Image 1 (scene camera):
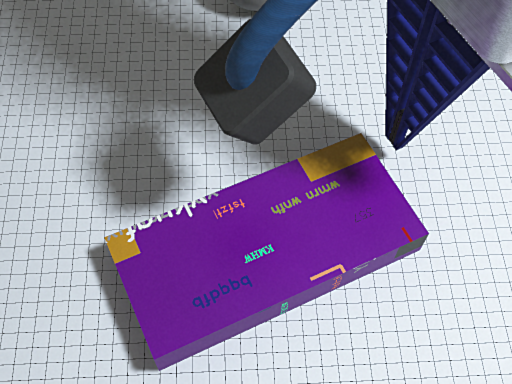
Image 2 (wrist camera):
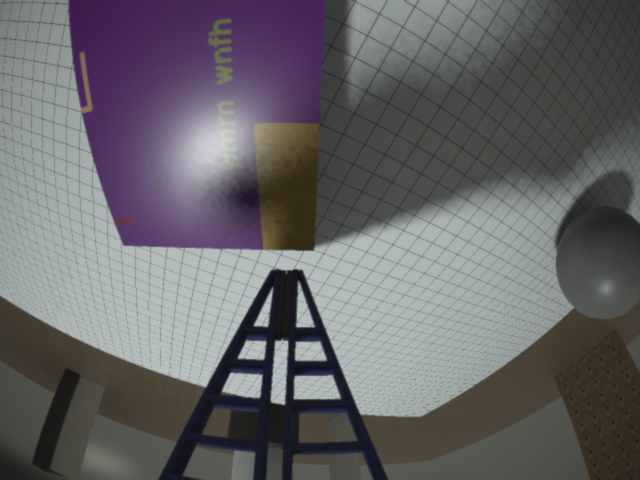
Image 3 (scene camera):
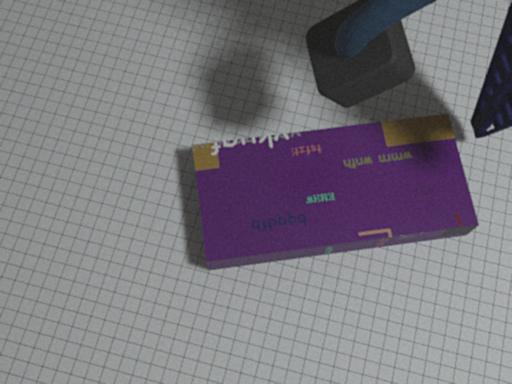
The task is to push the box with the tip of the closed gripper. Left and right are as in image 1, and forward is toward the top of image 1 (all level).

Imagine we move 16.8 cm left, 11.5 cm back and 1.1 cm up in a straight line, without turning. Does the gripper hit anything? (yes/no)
yes
